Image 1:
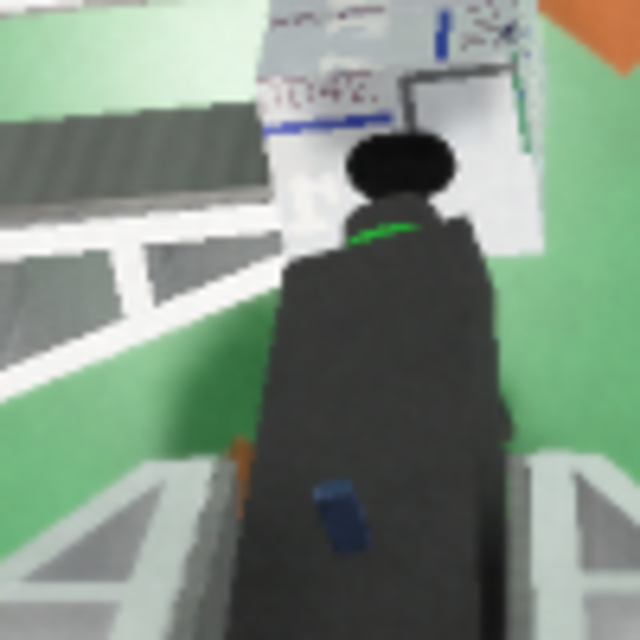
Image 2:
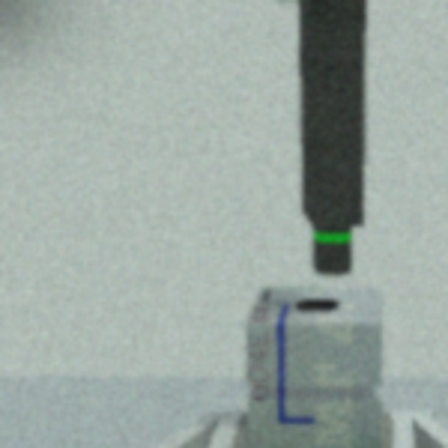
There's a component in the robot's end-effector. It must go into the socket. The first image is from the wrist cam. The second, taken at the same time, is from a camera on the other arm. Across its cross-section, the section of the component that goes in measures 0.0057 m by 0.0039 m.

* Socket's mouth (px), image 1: (400, 166)
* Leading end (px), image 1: (392, 224)

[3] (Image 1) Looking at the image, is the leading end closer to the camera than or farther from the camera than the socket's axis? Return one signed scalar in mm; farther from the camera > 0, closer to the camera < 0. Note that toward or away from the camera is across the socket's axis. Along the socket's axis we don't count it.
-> 1.6
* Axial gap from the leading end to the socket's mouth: 3.7 mm

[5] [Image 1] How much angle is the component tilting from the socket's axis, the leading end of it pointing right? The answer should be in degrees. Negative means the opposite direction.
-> -1

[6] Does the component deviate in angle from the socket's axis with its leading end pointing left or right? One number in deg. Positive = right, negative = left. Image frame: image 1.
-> -1
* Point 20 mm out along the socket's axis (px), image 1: (381, 363)

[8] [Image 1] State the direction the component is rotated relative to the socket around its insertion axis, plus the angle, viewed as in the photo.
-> counterclockwise, 10°

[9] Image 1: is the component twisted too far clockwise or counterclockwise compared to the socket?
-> counterclockwise
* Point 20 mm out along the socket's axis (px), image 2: (316, 113)

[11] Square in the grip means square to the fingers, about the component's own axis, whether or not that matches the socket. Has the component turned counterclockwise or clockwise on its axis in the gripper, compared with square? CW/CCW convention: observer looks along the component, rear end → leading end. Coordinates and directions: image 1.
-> Counterclockwise
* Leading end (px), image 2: (332, 271)
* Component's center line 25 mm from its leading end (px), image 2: (331, 27)
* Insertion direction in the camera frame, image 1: [0.03, -0.40, 0.92]
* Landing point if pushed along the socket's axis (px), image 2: (332, 306)
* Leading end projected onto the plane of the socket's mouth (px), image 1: (395, 190)
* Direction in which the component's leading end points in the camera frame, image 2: [0.00, 0.99, 0.10]

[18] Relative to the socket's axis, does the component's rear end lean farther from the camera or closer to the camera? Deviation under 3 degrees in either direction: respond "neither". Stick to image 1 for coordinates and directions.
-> neither
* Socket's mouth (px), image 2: (317, 305)
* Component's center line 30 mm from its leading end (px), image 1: (374, 554)
